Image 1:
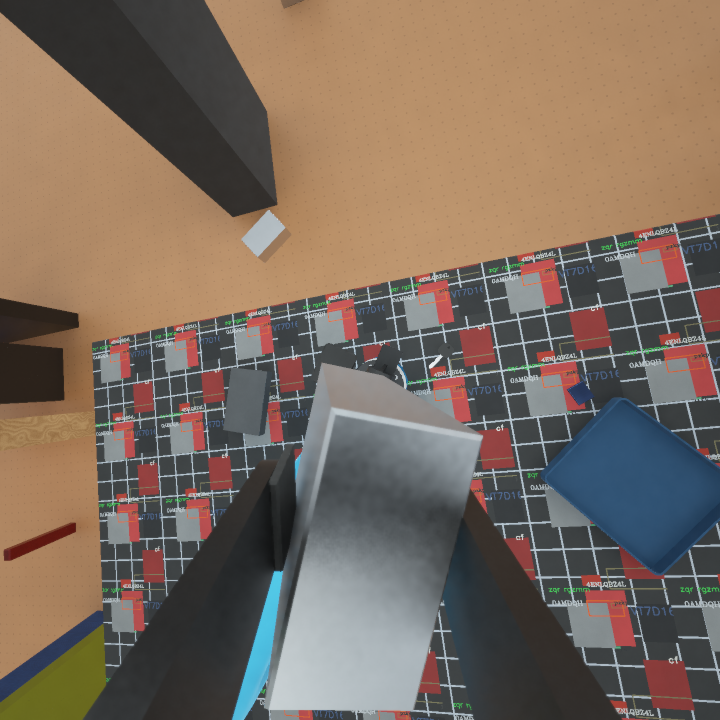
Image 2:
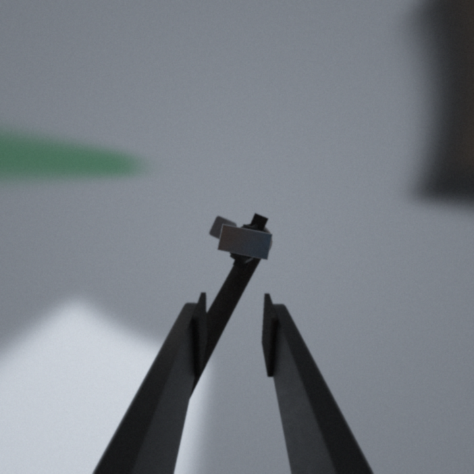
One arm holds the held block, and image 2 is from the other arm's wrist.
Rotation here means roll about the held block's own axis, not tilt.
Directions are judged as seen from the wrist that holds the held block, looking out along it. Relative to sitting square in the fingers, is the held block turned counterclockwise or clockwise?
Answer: Clockwise
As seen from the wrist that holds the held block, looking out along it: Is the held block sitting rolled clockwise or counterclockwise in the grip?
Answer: Clockwise
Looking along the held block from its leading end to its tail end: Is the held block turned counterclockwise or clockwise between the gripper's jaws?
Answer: Counterclockwise
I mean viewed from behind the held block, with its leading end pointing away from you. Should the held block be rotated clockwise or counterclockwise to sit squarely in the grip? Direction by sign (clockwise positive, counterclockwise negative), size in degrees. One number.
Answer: -12
